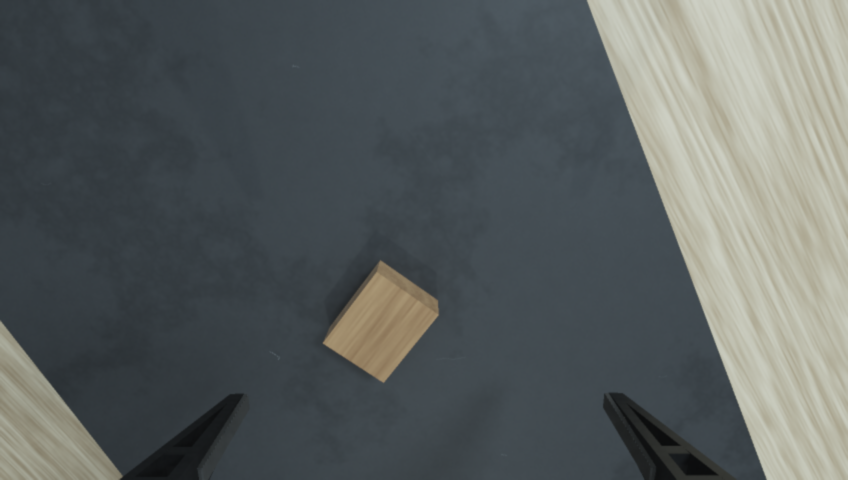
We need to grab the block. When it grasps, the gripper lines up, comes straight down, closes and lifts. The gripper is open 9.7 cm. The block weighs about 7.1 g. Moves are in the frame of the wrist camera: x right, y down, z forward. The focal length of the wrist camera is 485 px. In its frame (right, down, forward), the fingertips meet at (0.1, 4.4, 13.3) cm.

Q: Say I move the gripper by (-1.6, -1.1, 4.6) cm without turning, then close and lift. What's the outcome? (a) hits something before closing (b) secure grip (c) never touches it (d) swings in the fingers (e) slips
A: b
